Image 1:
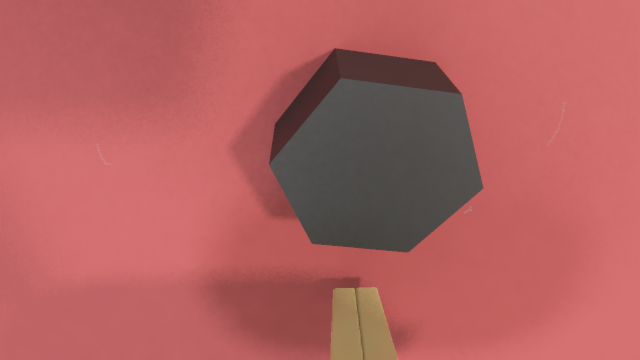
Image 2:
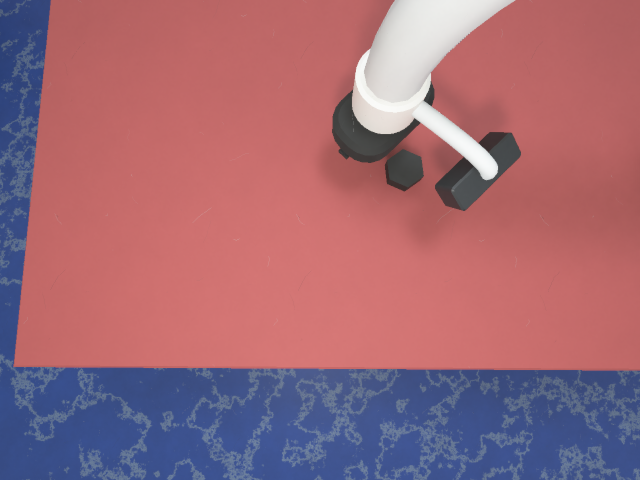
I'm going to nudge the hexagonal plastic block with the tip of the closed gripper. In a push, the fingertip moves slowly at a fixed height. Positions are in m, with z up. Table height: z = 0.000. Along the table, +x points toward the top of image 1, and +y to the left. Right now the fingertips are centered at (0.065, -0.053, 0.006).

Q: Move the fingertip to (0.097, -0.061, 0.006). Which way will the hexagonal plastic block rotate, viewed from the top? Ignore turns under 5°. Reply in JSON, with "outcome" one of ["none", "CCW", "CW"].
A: {"outcome": "CCW"}
